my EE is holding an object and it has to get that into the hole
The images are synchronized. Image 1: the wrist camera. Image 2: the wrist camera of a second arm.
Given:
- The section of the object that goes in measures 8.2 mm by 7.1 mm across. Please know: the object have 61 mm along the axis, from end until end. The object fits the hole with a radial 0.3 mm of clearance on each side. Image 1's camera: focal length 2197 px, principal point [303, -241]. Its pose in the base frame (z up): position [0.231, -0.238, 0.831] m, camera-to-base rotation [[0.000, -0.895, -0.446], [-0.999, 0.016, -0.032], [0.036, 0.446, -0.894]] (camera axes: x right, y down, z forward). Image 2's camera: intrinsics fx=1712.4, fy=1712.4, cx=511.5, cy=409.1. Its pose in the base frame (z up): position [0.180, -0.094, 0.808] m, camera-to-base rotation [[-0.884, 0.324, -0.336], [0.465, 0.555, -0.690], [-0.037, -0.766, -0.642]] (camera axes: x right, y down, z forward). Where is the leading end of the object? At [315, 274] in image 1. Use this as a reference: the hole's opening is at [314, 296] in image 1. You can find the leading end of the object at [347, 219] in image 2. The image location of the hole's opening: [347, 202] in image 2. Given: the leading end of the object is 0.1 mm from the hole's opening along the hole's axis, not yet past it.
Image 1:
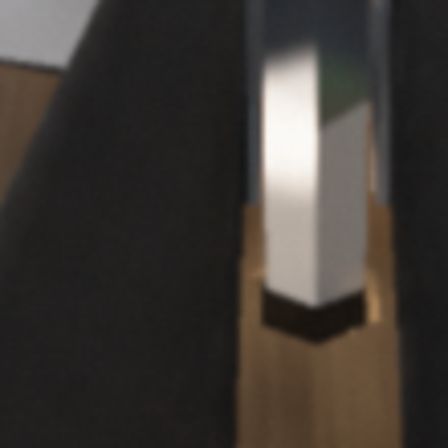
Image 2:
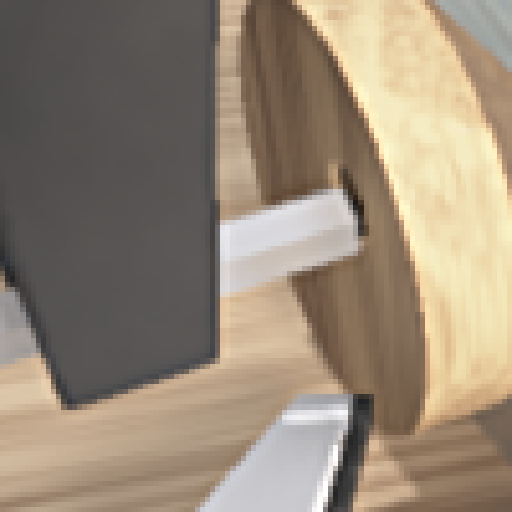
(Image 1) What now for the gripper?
Roll the object 2° anticlockwise, as seen from its tail end. Shift the object 2.2 mm nearer to the camera. Then slide it straight in.
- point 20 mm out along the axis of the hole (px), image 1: [315, 64]
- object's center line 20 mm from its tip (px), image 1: [316, 44]
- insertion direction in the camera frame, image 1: [0.00, 0.89, 0.45]
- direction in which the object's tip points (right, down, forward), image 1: [0.00, 0.89, 0.45]
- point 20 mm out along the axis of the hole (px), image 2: [172, 256]
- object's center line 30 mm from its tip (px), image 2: [82, 302]
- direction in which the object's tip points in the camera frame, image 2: [0.88, -0.32, 0.34]
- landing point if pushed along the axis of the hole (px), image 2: [349, 218]
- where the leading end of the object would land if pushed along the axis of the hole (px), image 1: [315, 275]
